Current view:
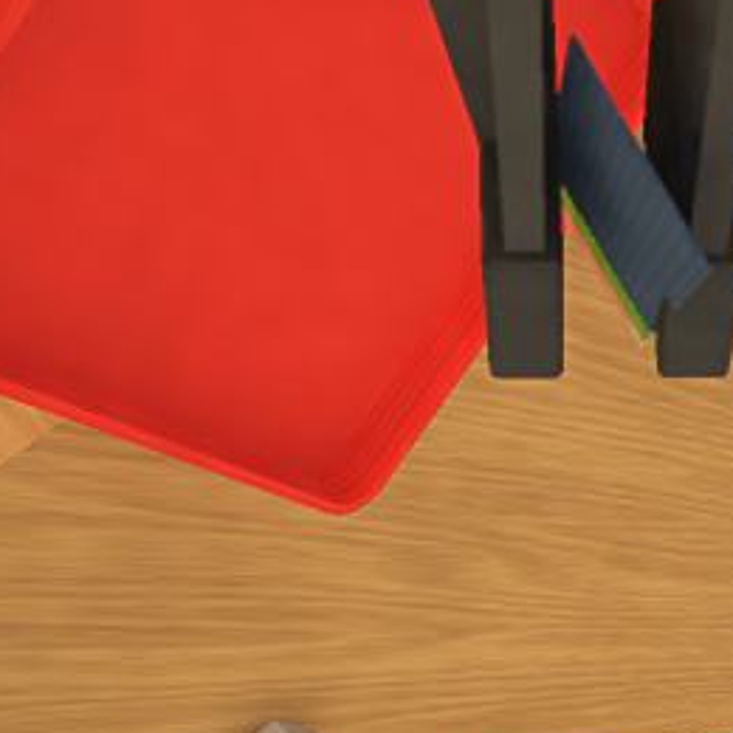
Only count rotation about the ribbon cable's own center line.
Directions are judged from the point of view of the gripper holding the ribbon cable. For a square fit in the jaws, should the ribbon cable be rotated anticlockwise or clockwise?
Clockwise
